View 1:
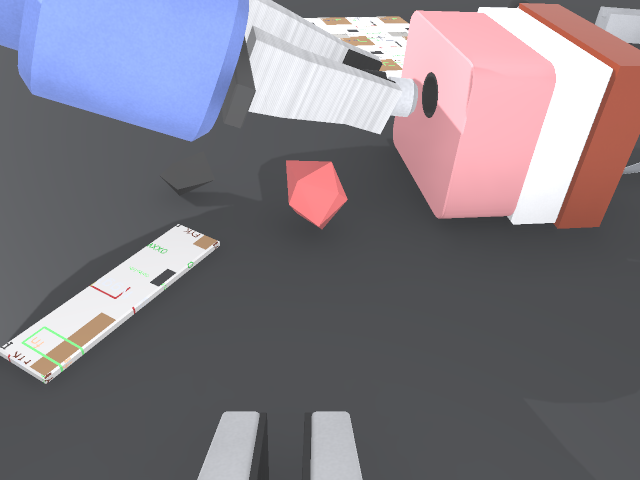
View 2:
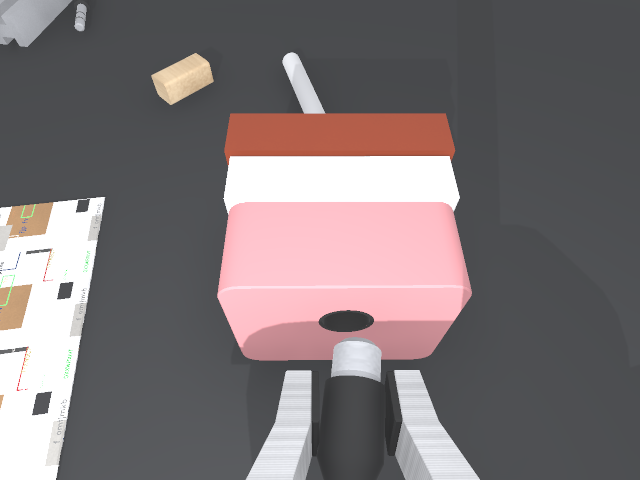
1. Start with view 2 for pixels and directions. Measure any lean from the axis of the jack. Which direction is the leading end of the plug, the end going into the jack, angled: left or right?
right
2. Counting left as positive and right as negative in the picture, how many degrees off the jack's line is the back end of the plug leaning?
7°
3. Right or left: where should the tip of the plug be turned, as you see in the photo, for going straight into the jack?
left
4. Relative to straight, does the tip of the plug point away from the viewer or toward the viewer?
away
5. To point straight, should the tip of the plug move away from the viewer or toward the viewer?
toward
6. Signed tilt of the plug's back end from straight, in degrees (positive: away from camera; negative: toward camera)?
-4°
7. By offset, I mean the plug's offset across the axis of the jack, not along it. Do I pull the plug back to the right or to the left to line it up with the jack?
left
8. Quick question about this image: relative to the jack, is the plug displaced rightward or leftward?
It's displaced rightward.
